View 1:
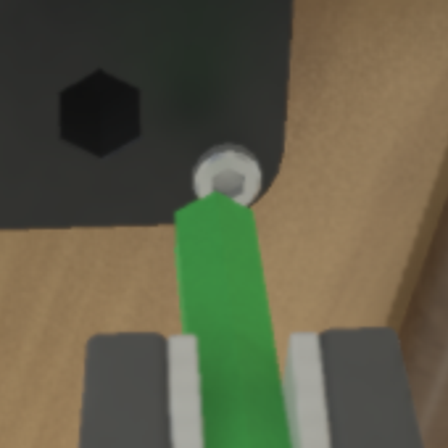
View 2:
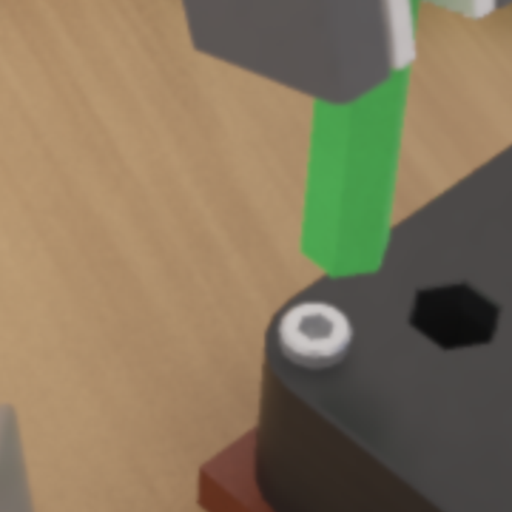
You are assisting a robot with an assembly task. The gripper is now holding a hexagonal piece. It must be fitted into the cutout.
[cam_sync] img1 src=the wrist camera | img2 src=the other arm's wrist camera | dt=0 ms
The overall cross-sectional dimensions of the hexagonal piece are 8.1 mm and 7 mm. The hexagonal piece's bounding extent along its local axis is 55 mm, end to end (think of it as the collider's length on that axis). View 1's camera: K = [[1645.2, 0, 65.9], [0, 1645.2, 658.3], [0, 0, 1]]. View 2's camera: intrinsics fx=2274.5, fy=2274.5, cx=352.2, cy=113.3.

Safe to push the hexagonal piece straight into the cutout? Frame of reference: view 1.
No. Move the hexagonal piece 9.5 mm to the left and 6.6 mm toward the viewer. Then guide it straight in.
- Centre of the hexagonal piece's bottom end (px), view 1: (213, 229)
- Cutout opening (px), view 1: (100, 116)
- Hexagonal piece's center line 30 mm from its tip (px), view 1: (238, 425)
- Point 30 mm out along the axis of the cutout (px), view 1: (106, 288)
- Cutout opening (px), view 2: (454, 314)
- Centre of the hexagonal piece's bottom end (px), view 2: (343, 248)
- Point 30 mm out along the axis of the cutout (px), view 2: (495, 68)
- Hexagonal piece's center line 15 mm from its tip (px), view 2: (358, 121)
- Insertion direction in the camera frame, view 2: [-0.08, 0.74, 0.67]
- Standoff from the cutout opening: 11.0 mm
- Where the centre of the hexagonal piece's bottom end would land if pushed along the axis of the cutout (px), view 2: (334, 333)
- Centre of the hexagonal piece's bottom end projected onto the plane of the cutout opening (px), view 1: (205, 170)
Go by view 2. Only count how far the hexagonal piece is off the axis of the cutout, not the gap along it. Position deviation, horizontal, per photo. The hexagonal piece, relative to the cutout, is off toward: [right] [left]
Left
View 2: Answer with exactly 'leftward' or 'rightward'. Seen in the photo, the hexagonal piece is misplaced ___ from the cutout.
leftward
